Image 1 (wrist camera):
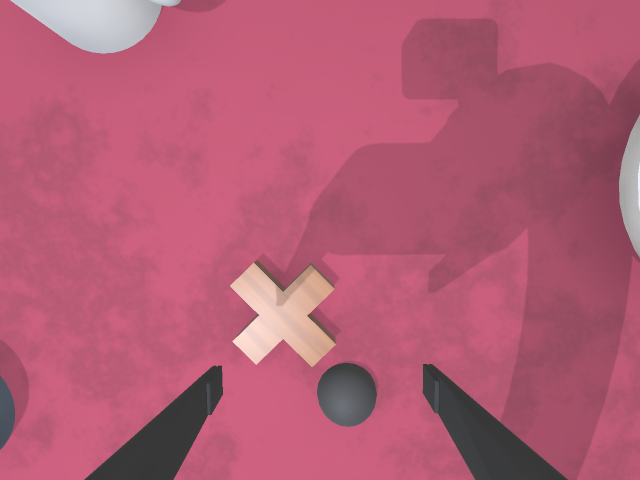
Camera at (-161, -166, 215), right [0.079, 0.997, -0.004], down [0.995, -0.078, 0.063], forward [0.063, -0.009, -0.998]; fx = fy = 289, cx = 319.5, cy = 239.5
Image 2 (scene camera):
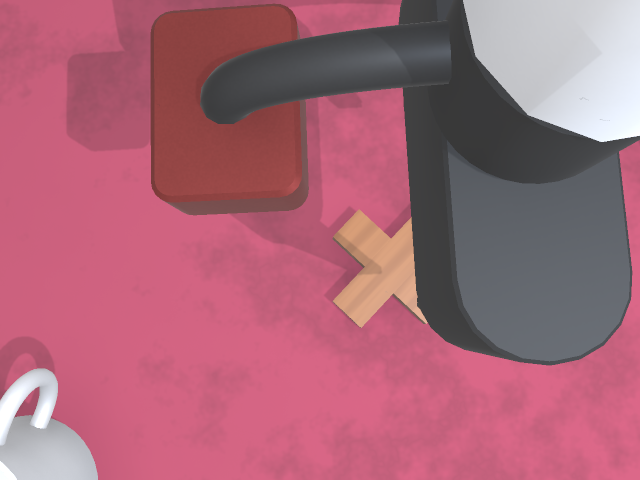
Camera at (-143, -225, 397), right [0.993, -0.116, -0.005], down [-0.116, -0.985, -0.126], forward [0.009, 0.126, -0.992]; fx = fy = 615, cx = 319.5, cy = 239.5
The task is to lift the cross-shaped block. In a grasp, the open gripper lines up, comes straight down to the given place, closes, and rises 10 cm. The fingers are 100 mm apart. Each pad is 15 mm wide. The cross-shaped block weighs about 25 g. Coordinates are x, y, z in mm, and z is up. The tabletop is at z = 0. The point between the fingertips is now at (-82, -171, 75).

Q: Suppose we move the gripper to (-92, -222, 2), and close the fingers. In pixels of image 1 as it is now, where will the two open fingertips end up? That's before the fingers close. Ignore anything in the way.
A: (187, 319) and (320, 318)

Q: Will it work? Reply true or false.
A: false
